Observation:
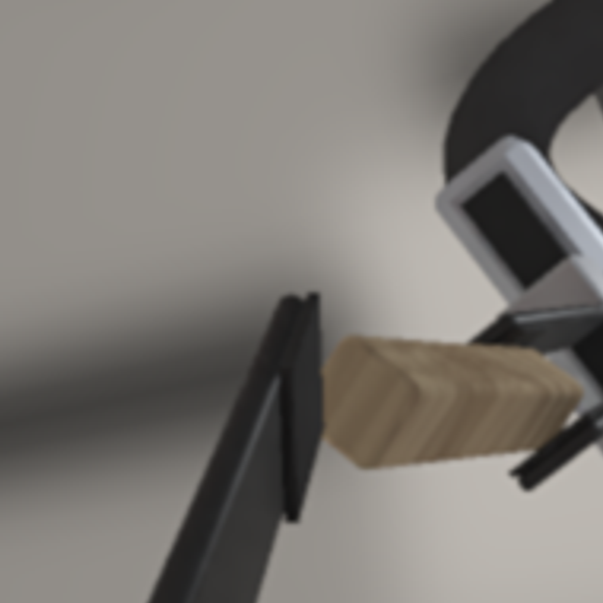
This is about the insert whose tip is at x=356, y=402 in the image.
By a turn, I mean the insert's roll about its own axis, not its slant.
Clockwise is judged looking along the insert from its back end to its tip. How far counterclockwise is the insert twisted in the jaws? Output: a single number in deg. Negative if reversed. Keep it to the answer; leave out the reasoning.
-19
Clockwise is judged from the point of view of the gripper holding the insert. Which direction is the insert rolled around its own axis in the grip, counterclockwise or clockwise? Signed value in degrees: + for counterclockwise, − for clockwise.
-19
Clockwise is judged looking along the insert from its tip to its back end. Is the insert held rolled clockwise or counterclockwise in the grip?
Counterclockwise
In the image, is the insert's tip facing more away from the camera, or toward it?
Toward
